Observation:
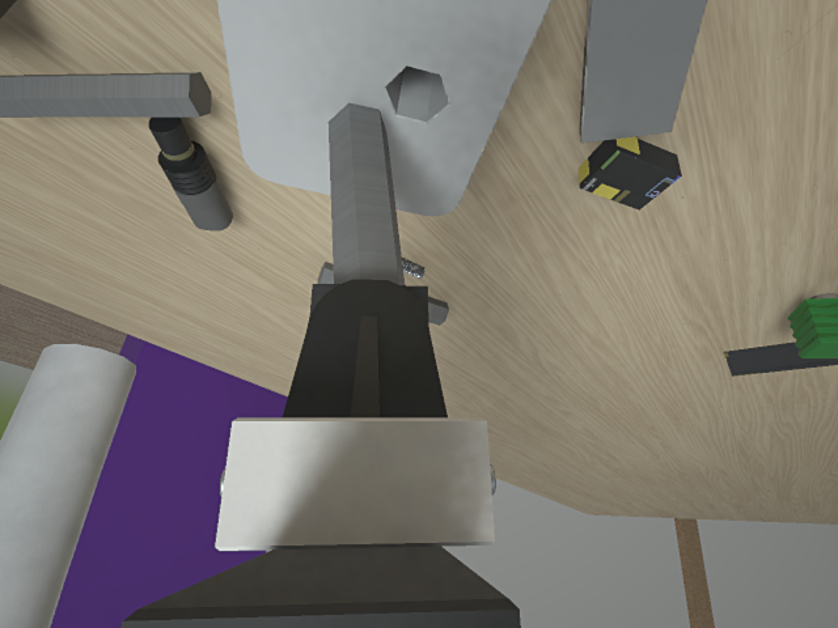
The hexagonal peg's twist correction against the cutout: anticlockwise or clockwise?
The twist correction is anticlockwise.
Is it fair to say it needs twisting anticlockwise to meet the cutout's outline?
Yes
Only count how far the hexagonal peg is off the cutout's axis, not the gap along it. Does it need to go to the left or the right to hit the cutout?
right
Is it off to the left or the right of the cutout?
left
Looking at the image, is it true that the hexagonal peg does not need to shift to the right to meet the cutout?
No
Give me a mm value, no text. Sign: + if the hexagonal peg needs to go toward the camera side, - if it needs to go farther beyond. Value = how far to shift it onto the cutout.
11.2
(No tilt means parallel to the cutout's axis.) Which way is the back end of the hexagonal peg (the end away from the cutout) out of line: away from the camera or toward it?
Toward it
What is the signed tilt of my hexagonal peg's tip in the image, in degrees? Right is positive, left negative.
-12°
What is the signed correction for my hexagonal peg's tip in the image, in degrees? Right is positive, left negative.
12°
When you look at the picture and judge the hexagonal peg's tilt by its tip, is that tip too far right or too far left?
The tip is too far left.
